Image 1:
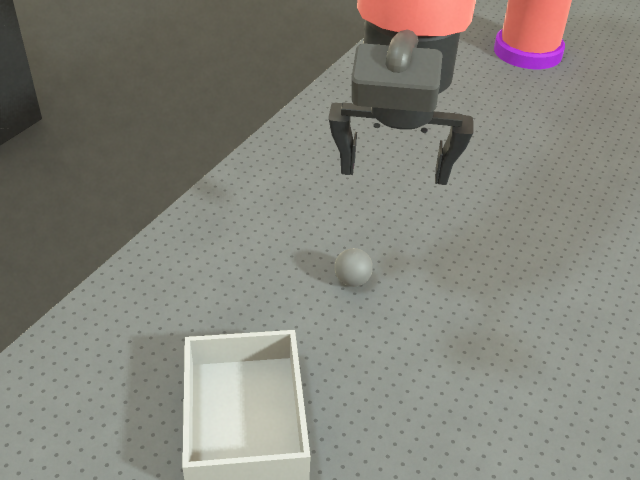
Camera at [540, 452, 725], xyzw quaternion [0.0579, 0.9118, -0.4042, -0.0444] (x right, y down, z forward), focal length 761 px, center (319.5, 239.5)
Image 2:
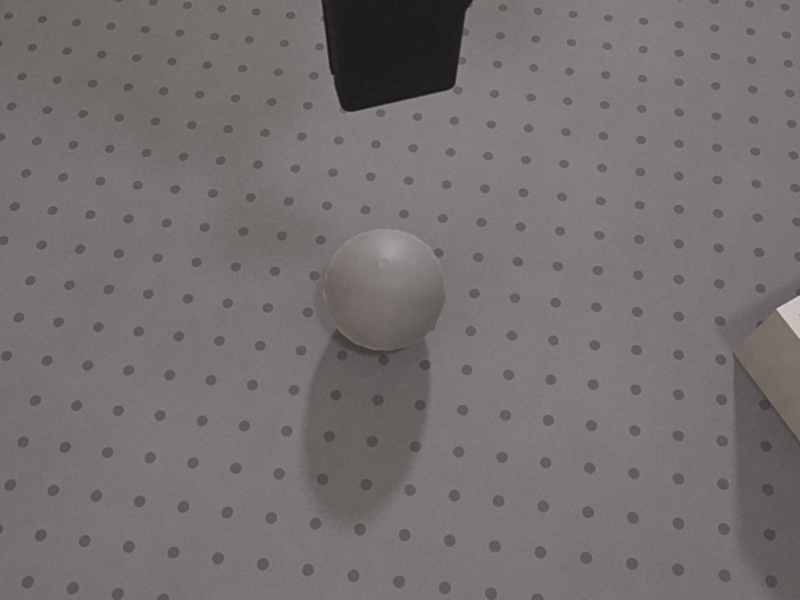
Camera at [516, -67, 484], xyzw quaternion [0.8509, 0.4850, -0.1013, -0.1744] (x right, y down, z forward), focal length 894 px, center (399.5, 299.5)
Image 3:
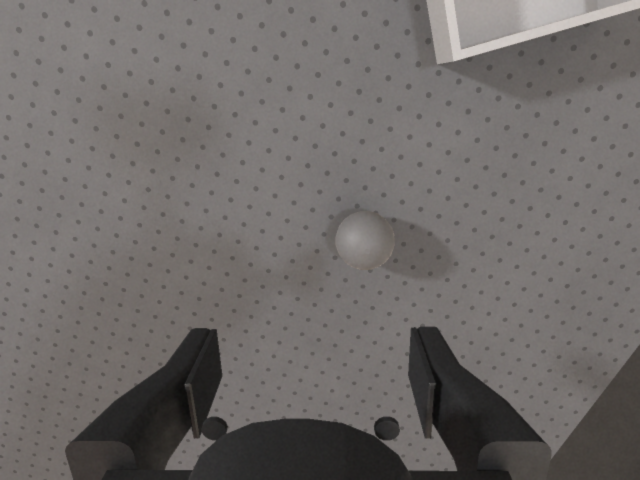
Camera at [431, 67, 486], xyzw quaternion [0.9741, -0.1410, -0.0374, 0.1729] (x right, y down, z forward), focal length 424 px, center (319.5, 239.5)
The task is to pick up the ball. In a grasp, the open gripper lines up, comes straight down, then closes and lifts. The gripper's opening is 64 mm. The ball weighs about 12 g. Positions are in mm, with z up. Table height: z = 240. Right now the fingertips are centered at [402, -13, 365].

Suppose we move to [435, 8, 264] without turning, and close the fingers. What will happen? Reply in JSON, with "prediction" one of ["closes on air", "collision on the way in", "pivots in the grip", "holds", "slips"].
{"prediction": "closes on air"}
